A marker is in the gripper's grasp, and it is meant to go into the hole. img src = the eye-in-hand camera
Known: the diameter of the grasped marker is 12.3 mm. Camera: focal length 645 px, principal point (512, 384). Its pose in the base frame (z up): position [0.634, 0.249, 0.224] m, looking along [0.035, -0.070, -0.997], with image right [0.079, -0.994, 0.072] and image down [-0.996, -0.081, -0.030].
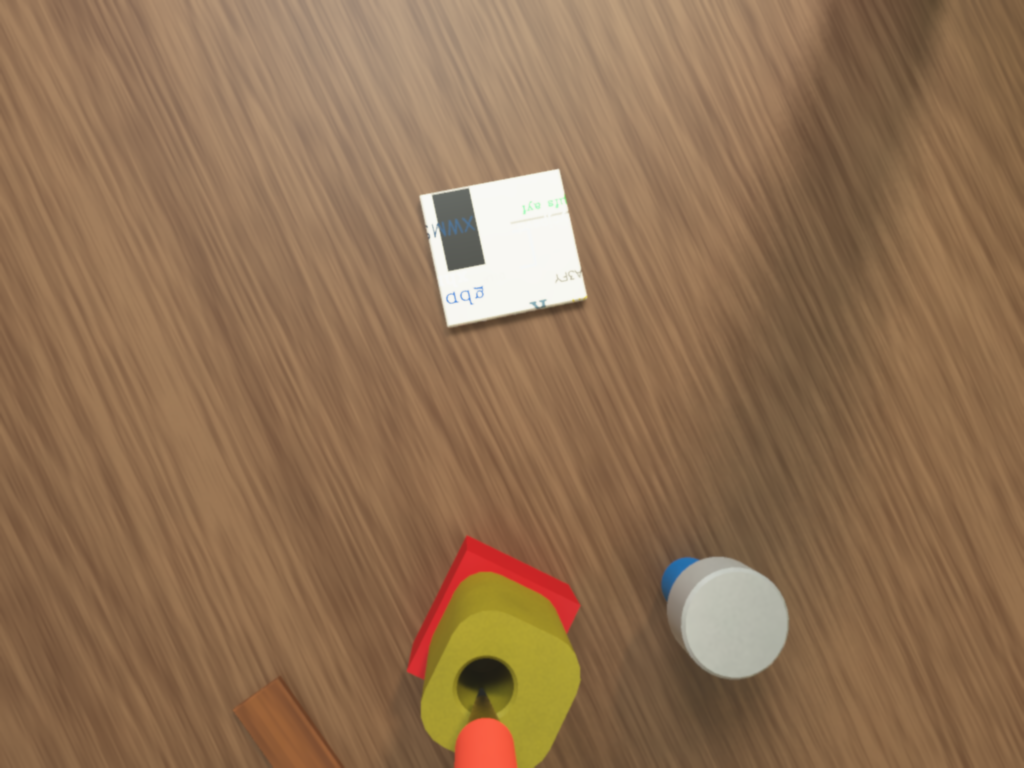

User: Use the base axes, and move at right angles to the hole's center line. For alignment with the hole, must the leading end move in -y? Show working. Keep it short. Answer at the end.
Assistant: Move right ≈ 1.0 mm, along [0.14, -0.99, 0.00]
Move away from the camera ≈ 0.3 mm, along [-0.99, -0.14, 0.00]
y: 1.0 × -0.99 + 0.3 × -0.14 = -1.0 mm
Answer: yes
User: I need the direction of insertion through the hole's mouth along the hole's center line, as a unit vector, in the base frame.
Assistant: [0.00, 0.00, -1.00]
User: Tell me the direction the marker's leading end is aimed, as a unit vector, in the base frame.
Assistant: [0.00, 0.00, -1.00]
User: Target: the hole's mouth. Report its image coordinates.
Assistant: (485, 688)
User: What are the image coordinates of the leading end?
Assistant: (481, 690)
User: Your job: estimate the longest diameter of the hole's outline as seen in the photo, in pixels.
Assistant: 59 px
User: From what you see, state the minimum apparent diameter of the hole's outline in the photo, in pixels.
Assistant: 57 px
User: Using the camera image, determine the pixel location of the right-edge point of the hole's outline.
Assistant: (514, 685)
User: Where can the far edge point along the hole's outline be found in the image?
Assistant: (487, 717)
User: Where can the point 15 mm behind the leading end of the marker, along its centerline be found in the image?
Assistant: (483, 720)
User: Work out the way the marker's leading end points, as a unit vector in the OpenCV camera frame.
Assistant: [-0.07, 0.03, 1.00]
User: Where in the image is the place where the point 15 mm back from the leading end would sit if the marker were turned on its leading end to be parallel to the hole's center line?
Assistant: (483, 720)
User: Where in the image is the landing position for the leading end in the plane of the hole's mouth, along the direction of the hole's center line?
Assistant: (481, 688)
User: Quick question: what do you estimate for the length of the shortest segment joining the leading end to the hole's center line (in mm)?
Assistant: 1.0 mm
